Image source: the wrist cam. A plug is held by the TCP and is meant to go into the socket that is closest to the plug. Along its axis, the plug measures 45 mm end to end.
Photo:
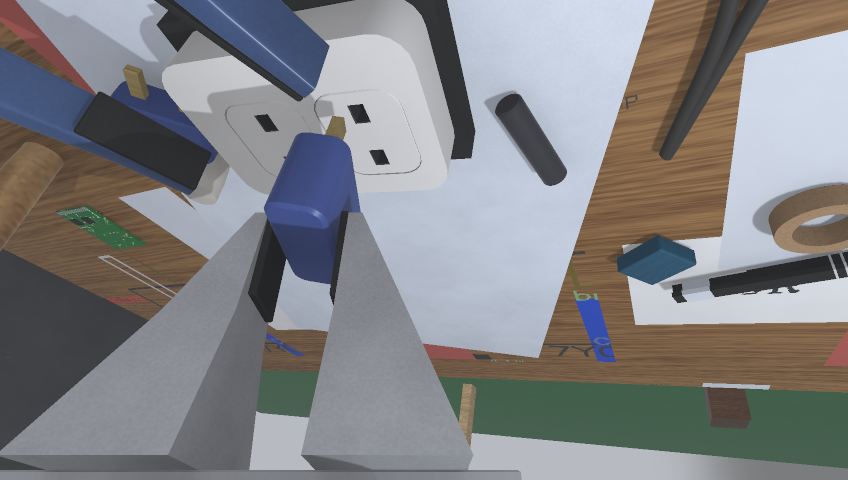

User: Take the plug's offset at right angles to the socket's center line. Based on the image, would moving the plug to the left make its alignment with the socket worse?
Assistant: Yes
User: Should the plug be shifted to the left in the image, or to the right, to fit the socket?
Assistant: It should be shifted to the right.
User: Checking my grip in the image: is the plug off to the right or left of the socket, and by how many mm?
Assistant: Left, 8 mm
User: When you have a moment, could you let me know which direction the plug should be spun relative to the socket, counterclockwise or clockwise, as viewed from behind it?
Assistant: Counterclockwise
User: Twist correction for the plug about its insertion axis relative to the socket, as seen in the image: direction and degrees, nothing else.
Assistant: counterclockwise 16°
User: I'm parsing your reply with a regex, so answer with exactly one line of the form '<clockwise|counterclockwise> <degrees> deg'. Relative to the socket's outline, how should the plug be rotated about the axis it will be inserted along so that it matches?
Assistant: counterclockwise 16 deg
